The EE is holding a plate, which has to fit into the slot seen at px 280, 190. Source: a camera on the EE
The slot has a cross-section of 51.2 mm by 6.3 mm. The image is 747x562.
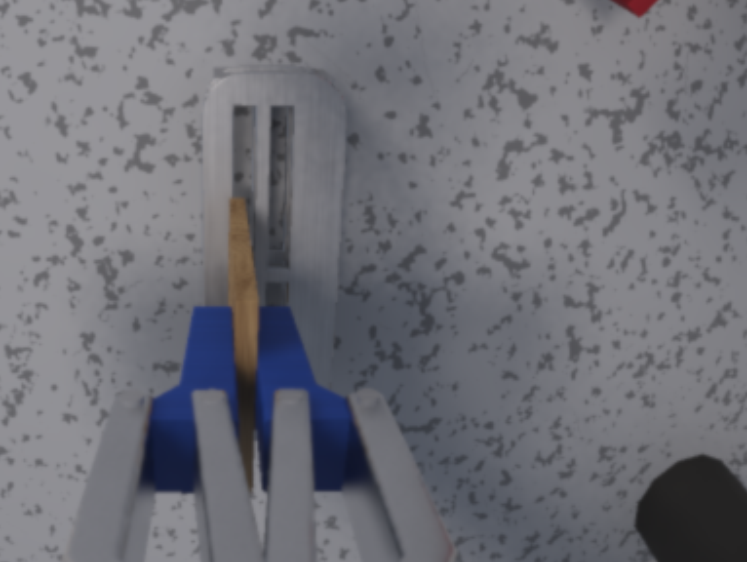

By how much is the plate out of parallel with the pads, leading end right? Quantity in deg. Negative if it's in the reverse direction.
0
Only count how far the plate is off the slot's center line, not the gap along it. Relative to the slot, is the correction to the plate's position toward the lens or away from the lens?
Toward the lens
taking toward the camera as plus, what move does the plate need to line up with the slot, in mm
+24.2 mm
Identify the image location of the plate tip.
[235, 273]
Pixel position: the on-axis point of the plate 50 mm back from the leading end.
[241, 345]
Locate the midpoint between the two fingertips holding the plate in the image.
[241, 337]
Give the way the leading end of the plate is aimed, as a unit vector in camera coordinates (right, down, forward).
[0.00, -0.40, 0.92]
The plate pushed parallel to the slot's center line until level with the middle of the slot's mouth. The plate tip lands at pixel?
[235, 273]
